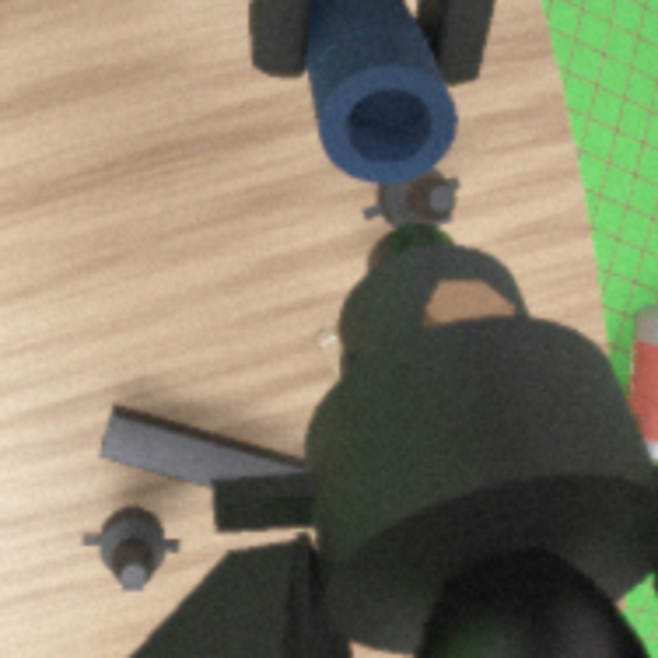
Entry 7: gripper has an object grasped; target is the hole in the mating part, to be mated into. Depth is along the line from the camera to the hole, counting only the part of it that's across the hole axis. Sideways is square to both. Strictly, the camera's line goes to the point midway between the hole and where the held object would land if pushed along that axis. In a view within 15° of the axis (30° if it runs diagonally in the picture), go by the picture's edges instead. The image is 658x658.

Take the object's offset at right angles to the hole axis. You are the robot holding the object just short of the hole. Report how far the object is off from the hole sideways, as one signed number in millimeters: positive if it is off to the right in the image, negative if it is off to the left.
-1.2 mm
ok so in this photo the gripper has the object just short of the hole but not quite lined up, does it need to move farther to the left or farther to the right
farther to the right
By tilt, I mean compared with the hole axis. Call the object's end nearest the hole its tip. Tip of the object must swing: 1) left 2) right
2
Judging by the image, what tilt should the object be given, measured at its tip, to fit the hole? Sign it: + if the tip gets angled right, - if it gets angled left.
2°
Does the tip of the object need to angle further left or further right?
Further right
